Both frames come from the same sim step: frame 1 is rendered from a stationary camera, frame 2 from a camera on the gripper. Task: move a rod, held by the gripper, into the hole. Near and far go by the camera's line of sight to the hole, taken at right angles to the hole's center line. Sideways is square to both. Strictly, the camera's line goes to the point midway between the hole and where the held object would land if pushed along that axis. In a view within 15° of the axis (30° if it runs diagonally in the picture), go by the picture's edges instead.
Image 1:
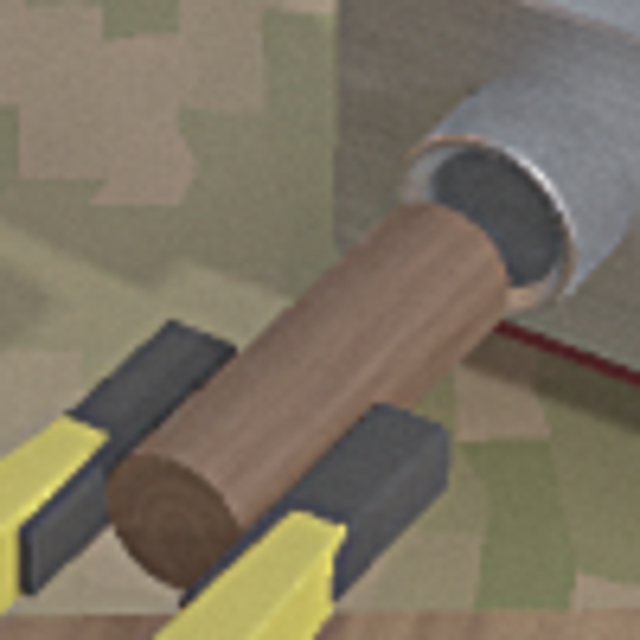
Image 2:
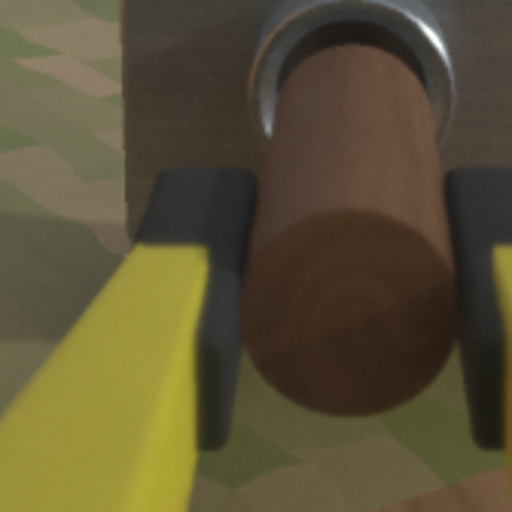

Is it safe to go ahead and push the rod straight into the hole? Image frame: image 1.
Yes. It's lined up and straight, so slide it straight in.
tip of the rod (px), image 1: (442, 269)
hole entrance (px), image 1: (483, 228)
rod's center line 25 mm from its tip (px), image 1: (315, 390)
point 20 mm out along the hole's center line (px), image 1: (386, 322)
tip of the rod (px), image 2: (352, 121)
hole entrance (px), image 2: (351, 98)
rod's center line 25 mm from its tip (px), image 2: (351, 200)
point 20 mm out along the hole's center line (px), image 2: (351, 153)
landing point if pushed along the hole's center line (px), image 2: (352, 99)
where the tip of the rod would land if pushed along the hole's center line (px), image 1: (484, 228)
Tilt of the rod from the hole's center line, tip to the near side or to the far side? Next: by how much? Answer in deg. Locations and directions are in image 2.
0.0°
